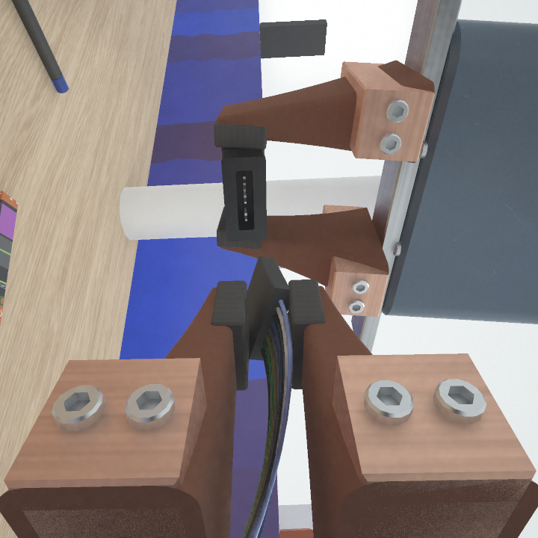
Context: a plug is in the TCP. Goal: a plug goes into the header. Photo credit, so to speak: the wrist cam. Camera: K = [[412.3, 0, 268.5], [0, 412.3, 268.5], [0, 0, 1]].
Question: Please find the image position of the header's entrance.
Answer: [245, 201]
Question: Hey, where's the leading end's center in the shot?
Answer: [256, 287]
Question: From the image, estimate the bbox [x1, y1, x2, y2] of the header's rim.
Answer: [235, 170, 254, 230]
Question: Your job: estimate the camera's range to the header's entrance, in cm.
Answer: 12.7 cm
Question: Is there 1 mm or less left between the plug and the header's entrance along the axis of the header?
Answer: no
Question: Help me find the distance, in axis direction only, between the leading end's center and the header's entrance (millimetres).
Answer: 27.0
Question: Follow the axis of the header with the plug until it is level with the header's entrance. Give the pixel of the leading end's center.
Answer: [250, 238]
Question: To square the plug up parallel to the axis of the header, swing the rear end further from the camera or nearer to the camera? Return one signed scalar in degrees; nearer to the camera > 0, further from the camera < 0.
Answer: -3
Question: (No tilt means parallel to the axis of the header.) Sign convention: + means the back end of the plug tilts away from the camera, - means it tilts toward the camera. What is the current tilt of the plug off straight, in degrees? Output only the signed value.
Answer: -3
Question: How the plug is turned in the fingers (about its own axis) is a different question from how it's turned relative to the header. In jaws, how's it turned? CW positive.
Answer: +18°
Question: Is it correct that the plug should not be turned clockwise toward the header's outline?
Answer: Yes
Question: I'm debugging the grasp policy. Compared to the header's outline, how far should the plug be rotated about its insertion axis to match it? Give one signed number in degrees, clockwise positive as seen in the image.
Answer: -19°
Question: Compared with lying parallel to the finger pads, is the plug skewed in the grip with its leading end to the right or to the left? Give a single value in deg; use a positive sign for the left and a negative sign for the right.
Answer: +13
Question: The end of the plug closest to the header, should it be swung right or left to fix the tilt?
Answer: It should be swung right.
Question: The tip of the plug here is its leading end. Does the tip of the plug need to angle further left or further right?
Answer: Further right
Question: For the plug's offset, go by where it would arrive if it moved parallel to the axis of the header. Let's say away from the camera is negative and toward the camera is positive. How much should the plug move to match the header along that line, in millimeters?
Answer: +12.8 mm
